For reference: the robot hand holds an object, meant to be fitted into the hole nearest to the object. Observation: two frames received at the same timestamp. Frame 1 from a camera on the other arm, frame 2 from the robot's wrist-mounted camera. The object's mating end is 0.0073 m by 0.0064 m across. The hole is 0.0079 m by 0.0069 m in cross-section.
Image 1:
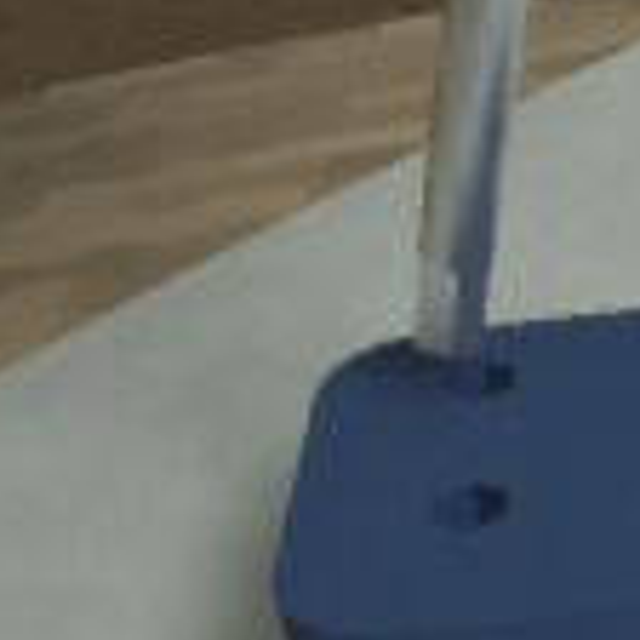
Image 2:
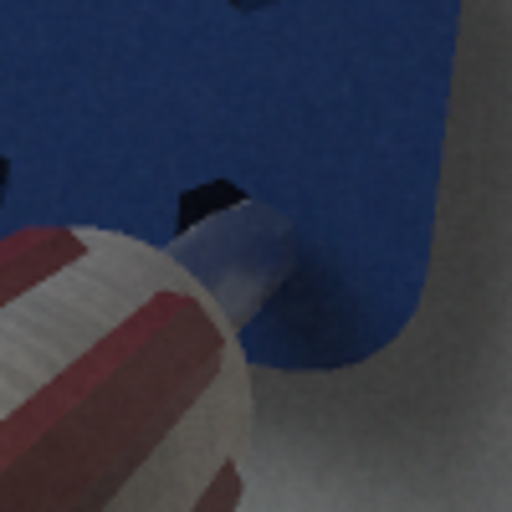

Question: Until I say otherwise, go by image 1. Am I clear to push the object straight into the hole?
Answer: Not yet. Swing the object's tail end 13.8 degrees left and 6.7 degrees away from the camera, pivoting on its leading end. Roll it 7.0 degrees clockwise, as seen from its tail end. Shift the object 2.5 mm right. Then guide it straight in.
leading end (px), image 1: (447, 341)
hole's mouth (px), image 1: (480, 381)
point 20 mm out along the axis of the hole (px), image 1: (447, 196)
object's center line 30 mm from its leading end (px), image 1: (477, 59)
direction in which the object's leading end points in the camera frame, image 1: [-0.18, 0.78, 0.60]
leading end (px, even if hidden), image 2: (255, 240)
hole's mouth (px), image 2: (219, 222)
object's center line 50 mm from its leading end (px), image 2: (128, 354)
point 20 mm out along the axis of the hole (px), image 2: (241, 292)
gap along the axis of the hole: 5.0 mm
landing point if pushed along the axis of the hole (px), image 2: (249, 224)
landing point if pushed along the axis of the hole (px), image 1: (455, 385)

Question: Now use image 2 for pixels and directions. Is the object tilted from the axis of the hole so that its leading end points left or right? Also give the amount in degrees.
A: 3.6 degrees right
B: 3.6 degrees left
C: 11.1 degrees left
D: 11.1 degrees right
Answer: D

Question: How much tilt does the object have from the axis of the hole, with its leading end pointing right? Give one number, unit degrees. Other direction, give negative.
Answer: 11.1
